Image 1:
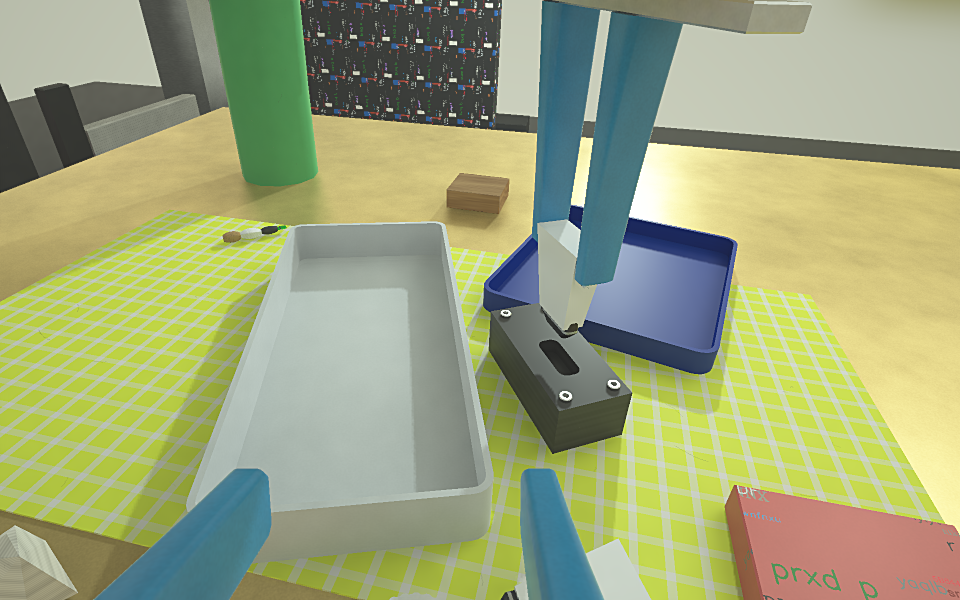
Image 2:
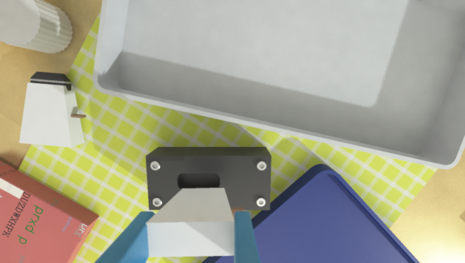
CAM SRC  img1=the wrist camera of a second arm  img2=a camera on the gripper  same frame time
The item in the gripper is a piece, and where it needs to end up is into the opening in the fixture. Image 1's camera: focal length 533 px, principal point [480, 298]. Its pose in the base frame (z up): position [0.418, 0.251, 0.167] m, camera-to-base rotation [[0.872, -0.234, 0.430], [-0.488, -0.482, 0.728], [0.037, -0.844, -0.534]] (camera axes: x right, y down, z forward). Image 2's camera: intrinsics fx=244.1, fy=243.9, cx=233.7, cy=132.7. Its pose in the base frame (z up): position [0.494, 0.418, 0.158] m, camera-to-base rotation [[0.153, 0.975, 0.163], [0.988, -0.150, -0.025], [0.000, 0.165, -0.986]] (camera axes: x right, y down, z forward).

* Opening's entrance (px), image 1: [558, 356]
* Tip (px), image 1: [558, 328]
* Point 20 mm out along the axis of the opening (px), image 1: [564, 318]
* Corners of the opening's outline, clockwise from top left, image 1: [535, 342], [555, 338], [583, 372], [561, 377]
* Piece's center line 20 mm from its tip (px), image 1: [564, 288]
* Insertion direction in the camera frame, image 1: [-0.04, 0.84, 0.53]
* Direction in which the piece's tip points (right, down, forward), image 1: [-0.04, 0.84, 0.53]
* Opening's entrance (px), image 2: [198, 181]
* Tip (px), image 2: [205, 191]
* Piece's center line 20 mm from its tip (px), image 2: [200, 208]
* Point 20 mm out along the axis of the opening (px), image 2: [192, 196]
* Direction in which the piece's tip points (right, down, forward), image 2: [0.00, -0.17, 0.99]
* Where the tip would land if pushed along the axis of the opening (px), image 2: [207, 183]
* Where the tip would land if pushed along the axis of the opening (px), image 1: [555, 349]
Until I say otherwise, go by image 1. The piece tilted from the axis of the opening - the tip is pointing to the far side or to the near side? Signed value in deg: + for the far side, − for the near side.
0.0
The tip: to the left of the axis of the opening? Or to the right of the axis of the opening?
Left
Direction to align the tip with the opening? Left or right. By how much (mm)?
2 mm right
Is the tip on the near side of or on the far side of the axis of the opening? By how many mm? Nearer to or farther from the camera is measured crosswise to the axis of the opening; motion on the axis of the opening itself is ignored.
5 mm to the far side
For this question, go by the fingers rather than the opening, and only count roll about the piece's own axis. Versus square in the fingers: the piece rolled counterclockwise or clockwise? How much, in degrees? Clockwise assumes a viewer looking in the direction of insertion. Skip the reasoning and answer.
1.2° counterclockwise
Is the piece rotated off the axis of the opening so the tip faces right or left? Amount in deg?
0.0°
